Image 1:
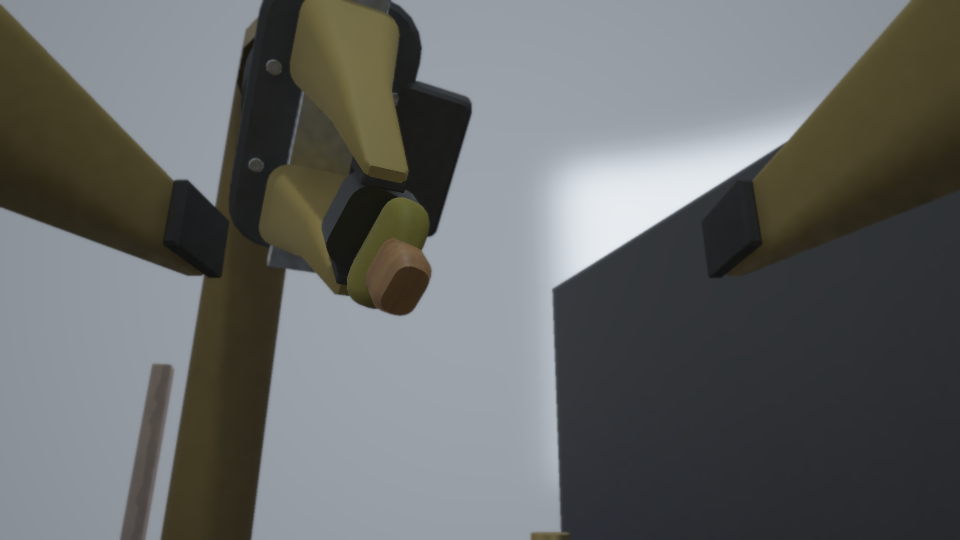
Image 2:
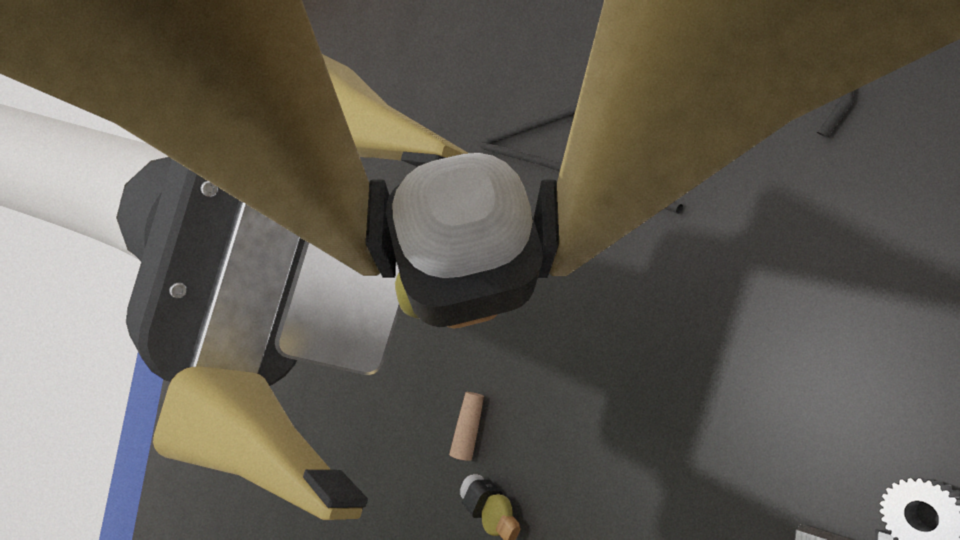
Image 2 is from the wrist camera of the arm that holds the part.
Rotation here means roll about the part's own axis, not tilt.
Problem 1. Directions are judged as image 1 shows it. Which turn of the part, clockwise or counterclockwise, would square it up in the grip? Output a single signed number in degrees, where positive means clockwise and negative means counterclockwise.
-14
